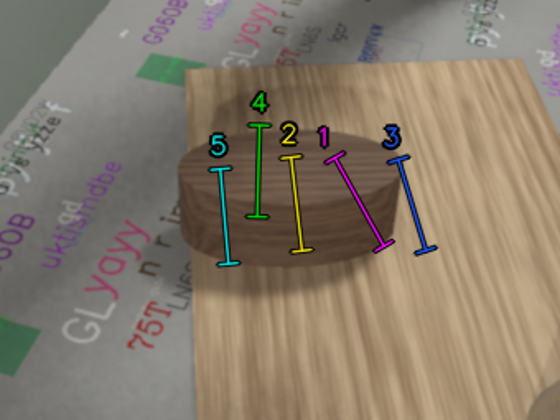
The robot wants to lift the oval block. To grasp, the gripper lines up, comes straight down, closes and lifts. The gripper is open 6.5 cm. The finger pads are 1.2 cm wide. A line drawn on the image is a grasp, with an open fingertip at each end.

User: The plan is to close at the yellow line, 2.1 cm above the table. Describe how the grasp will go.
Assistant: It's held firmly, and lifts cleanly.
